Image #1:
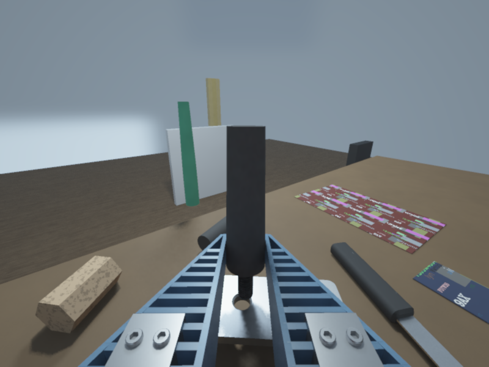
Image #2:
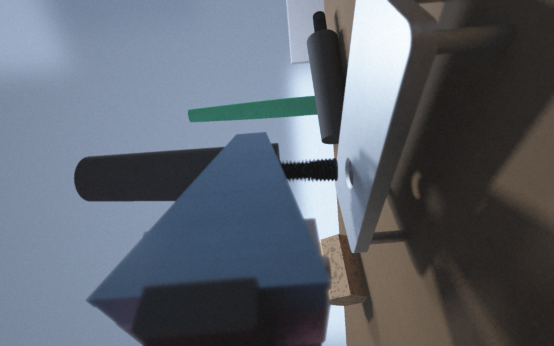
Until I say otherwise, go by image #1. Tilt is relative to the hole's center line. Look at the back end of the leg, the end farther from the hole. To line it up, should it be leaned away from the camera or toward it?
Toward it
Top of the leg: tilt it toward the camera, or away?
Toward
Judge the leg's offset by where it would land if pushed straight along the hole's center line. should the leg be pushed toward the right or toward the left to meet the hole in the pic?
toward the left
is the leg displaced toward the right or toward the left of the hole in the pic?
toward the right
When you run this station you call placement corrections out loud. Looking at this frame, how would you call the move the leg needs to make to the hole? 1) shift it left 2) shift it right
1
